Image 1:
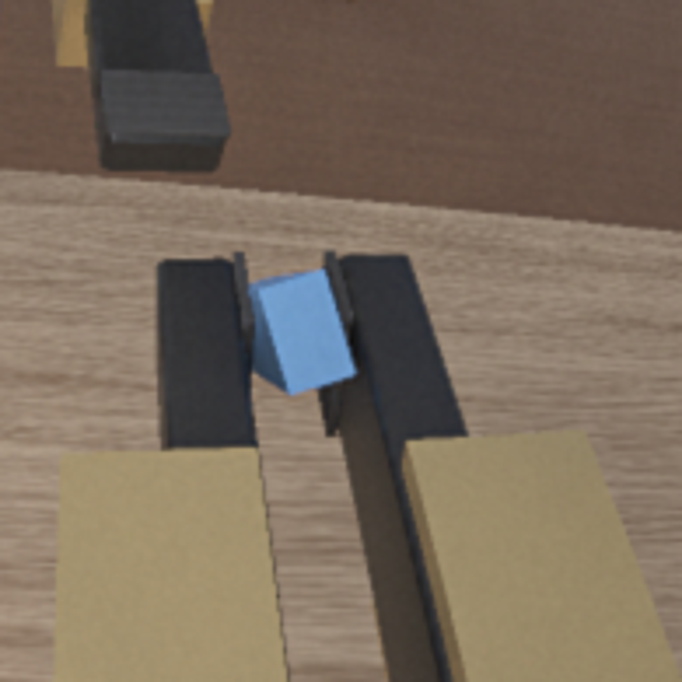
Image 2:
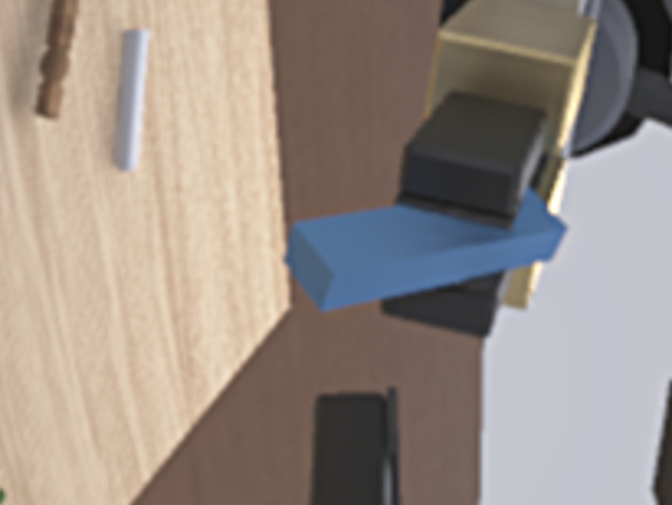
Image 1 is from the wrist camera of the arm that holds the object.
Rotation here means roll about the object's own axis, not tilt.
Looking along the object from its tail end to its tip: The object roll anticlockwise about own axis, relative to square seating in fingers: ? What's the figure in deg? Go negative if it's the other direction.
16
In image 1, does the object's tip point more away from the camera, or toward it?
away
